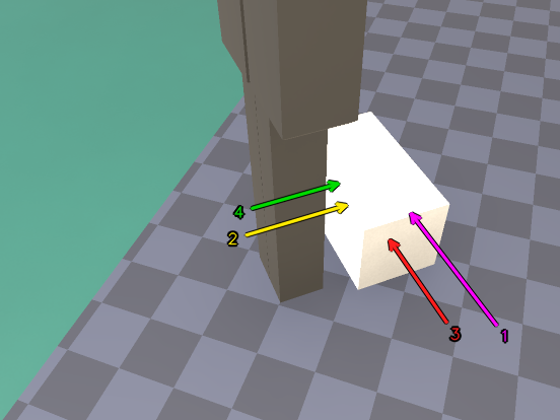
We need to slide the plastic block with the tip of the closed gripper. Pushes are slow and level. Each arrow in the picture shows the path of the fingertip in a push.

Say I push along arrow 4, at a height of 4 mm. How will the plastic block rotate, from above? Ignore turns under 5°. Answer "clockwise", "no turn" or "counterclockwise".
clockwise
